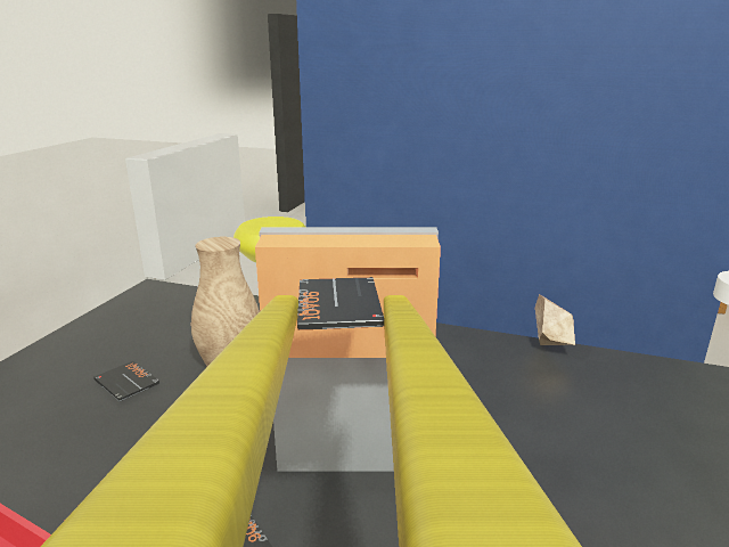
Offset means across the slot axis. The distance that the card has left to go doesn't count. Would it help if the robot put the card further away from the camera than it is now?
Yes
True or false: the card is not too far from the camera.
True
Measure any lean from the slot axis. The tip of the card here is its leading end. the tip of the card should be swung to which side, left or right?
right
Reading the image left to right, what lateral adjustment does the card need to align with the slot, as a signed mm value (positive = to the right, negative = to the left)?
+15.8 mm
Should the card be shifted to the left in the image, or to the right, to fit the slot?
It should be shifted to the right.
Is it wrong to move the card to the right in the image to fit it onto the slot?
No
